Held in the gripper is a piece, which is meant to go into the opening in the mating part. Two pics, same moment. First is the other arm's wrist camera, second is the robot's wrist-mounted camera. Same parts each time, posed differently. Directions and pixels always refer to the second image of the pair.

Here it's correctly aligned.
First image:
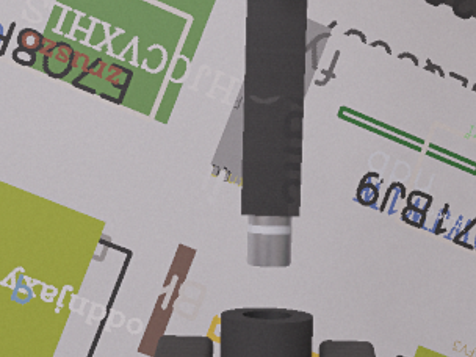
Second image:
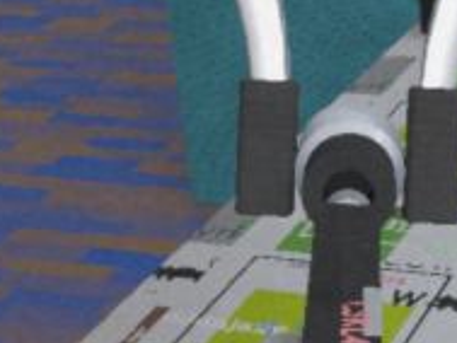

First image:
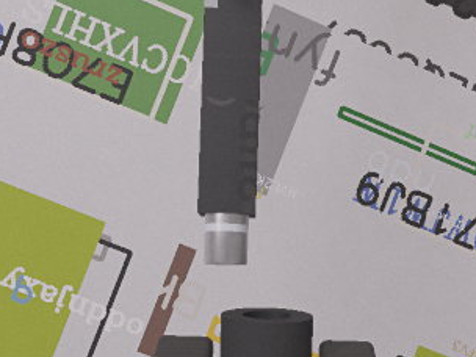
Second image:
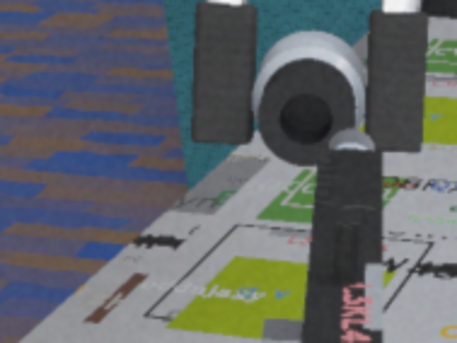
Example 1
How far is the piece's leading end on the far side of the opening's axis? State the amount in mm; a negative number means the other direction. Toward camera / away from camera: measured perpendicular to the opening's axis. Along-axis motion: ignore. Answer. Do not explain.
1.8
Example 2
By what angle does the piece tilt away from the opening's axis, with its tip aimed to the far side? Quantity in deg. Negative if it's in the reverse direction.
-9
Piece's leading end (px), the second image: (351, 150)
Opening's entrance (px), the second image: (306, 119)
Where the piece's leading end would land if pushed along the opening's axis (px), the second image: (351, 136)
